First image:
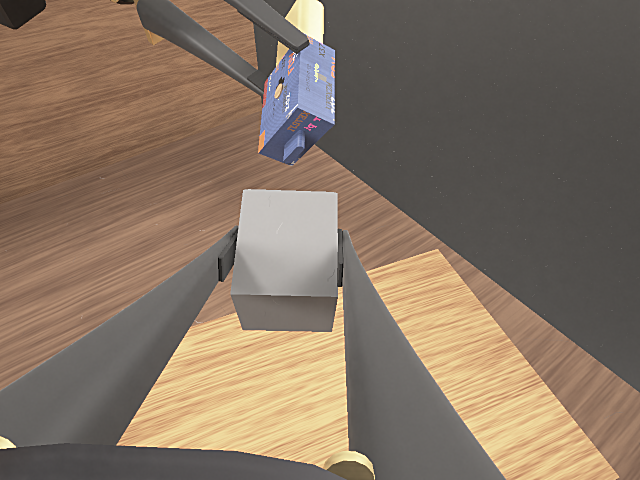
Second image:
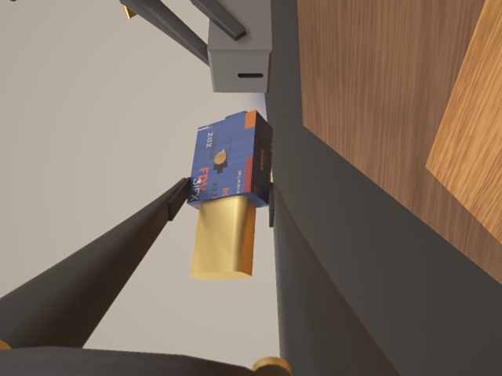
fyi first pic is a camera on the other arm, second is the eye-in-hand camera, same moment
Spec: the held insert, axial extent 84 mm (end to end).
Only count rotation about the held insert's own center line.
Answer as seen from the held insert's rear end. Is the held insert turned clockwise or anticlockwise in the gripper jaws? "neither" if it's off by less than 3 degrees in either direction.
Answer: Anticlockwise

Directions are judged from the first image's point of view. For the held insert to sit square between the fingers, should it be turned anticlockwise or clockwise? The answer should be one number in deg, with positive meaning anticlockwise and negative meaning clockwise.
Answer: 31

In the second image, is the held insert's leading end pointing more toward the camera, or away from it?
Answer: Away

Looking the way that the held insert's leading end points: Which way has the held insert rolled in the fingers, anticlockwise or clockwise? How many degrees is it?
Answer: 31 degrees anticlockwise
